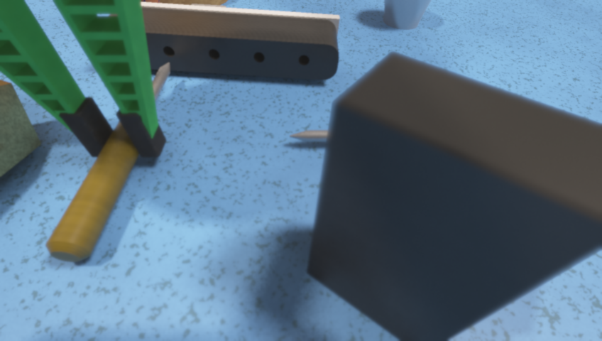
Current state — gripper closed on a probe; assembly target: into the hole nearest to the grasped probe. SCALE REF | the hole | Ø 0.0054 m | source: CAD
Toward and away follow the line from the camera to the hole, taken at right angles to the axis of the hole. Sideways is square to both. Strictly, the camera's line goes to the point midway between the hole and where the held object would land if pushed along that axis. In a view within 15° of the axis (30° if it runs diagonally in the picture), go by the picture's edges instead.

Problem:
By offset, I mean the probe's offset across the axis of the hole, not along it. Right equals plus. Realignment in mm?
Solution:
-3 mm
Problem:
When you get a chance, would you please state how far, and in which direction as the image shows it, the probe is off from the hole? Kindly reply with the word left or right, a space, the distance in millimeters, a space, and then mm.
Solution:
right 3 mm
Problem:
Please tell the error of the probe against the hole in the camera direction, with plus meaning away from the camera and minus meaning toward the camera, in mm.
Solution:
+3 mm
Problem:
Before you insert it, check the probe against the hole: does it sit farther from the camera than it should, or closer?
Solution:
Farther
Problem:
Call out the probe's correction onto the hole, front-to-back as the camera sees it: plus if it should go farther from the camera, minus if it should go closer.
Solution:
-3 mm
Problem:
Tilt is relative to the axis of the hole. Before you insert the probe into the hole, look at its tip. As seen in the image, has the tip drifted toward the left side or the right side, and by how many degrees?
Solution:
The left side, 2.8 degrees
